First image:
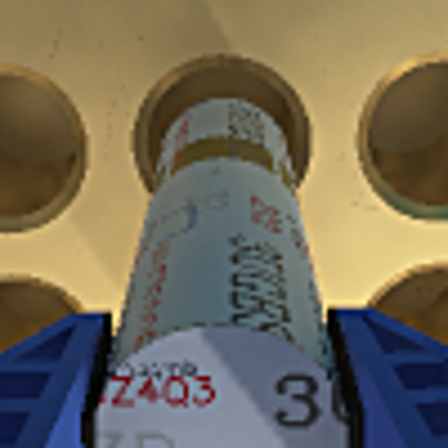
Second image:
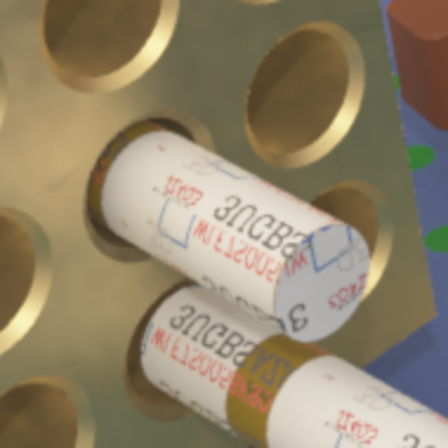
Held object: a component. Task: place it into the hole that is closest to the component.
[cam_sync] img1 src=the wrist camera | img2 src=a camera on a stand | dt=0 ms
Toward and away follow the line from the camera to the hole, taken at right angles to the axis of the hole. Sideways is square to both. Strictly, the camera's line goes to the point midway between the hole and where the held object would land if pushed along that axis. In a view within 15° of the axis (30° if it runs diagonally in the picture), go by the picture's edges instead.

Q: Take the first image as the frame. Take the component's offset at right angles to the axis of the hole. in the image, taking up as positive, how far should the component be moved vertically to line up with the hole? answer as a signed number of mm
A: +2 mm
